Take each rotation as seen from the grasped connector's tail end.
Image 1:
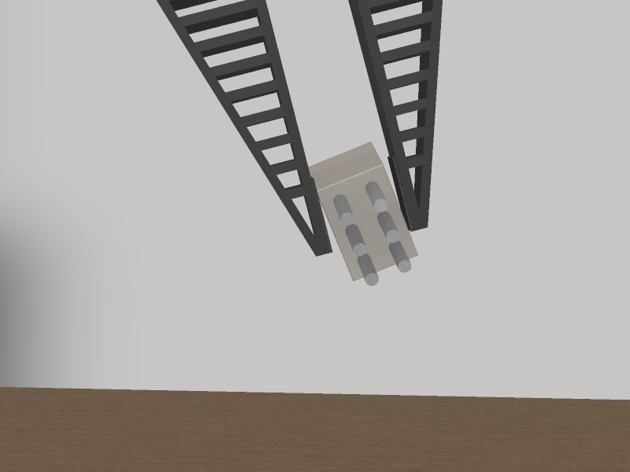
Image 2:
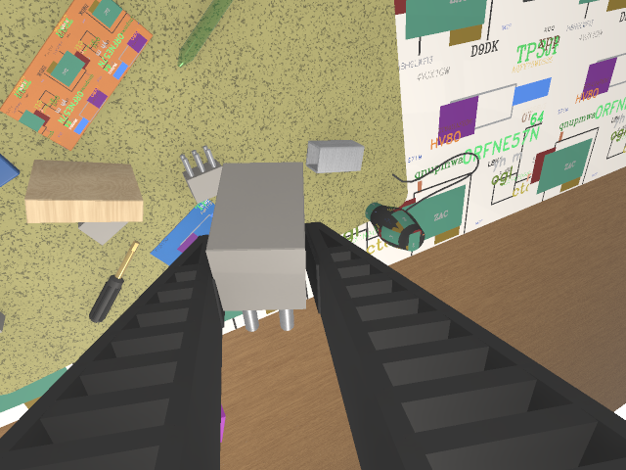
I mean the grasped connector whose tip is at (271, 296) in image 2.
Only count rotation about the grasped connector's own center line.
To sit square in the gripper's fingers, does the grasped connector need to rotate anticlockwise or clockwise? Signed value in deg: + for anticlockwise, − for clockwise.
8
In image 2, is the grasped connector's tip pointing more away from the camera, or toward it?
Away
